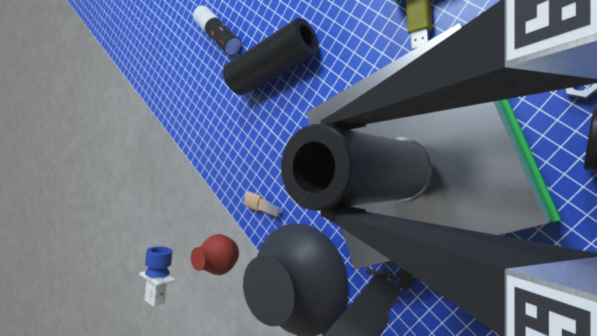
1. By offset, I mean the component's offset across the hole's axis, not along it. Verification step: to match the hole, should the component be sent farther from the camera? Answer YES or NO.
YES

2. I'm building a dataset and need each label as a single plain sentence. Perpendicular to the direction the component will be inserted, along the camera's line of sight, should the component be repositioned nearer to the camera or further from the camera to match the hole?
It should be repositioned further from the camera.

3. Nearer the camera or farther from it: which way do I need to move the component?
Farther from it.
